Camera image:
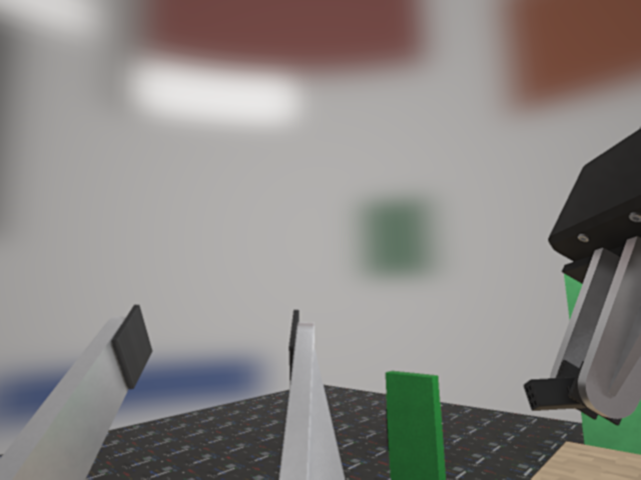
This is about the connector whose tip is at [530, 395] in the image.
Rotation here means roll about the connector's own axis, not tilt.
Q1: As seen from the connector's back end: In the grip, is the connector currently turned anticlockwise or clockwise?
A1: Clockwise
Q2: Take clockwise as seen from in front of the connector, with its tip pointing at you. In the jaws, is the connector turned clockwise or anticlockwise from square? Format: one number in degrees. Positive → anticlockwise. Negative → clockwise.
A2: 21
